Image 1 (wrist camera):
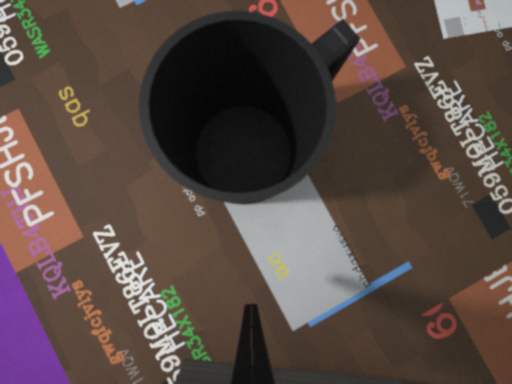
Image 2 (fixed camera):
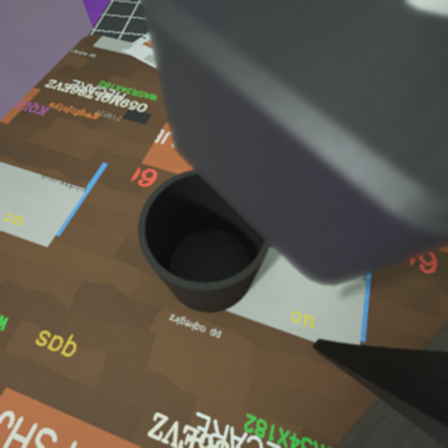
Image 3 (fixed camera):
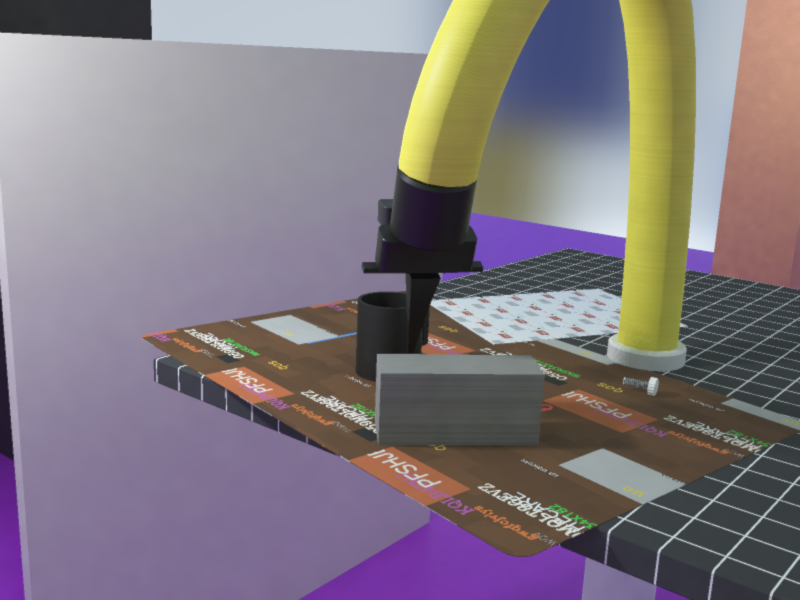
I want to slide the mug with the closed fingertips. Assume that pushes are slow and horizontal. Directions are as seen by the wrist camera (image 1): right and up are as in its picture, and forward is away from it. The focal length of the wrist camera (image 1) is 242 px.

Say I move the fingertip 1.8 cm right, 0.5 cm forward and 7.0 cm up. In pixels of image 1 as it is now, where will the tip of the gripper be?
(286, 161)

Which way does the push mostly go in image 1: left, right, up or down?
up

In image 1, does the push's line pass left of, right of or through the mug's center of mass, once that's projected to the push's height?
Right of it

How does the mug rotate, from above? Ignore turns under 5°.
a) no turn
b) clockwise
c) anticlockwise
c

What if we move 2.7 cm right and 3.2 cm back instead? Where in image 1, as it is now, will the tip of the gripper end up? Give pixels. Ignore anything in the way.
(327, 351)

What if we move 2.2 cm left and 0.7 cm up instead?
(205, 292)
